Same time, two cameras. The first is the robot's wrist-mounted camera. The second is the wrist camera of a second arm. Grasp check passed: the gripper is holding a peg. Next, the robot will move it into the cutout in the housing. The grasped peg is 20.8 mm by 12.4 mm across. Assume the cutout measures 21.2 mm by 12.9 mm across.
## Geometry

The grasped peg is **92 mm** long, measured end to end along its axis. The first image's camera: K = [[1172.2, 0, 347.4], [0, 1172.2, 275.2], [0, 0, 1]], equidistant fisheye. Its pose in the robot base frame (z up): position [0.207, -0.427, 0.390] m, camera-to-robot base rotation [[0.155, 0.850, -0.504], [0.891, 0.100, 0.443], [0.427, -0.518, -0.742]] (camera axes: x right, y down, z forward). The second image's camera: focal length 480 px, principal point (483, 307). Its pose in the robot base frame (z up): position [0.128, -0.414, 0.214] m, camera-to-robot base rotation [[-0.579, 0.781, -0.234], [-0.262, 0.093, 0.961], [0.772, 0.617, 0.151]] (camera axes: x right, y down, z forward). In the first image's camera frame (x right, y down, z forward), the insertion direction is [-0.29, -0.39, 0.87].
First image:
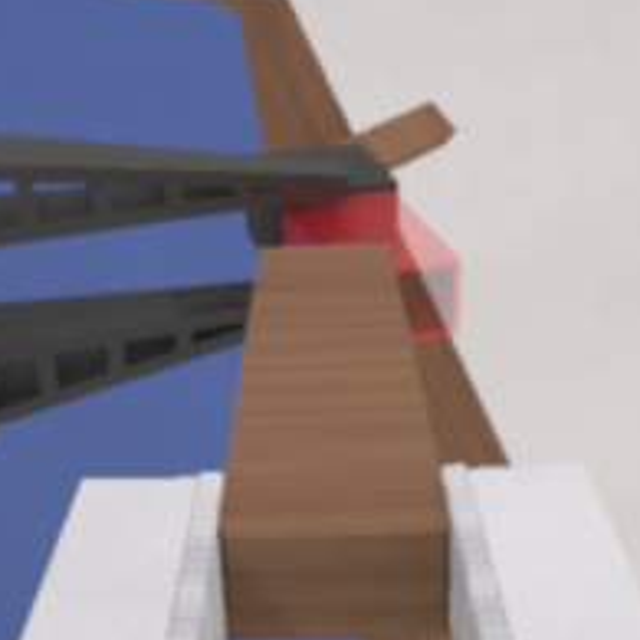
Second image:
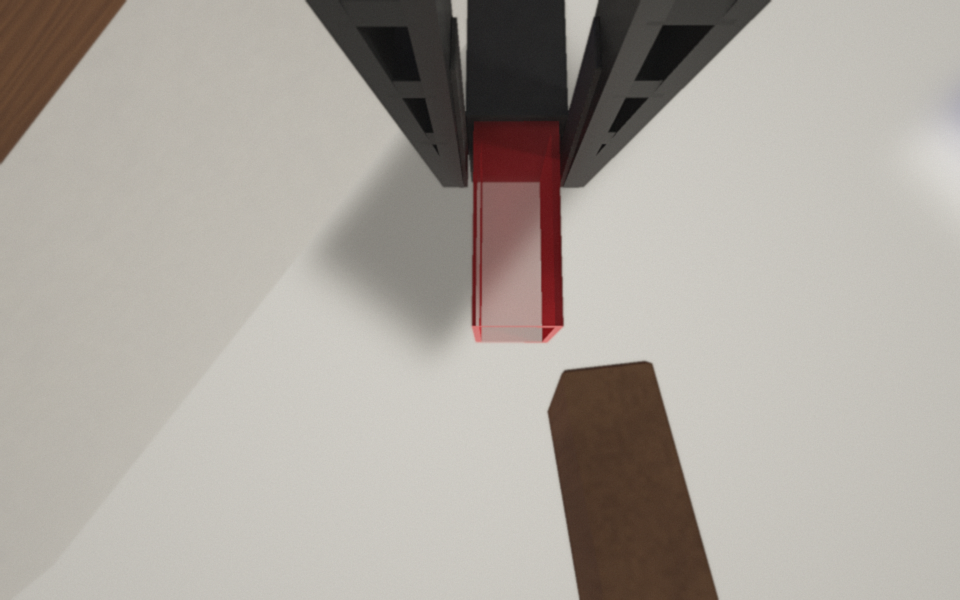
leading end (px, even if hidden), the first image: (326, 281)
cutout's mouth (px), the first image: (397, 305)
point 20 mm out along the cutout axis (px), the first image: (437, 355)
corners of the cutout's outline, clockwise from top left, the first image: (340, 280), (454, 265), (451, 329), (340, 345)
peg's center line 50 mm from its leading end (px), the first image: (330, 402)
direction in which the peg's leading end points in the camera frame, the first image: [-0.03, -0.29, 0.96]
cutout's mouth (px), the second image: (514, 335)
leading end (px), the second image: (592, 385)
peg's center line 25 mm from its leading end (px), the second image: (632, 569)
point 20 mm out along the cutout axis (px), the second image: (514, 443)
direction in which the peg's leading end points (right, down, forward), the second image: [-0.11, -0.89, 0.44]
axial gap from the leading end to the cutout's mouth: 9.9 mm
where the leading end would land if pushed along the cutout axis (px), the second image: (590, 322)
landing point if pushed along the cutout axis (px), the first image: (310, 258)
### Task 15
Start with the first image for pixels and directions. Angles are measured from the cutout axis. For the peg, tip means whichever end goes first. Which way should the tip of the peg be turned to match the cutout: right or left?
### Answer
Left
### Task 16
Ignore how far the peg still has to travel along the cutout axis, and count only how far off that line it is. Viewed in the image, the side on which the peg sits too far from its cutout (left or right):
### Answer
Left
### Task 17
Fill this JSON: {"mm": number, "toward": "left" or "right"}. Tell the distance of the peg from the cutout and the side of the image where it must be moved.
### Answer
{"mm": 16.0, "toward": "right"}
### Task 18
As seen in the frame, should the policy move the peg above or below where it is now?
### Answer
Below
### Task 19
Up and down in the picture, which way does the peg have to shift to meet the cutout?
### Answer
Down
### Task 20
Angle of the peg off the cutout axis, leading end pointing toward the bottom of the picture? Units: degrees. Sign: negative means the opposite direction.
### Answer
7
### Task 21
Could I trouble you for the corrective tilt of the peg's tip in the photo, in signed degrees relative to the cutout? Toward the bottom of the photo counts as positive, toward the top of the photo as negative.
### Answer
-7°
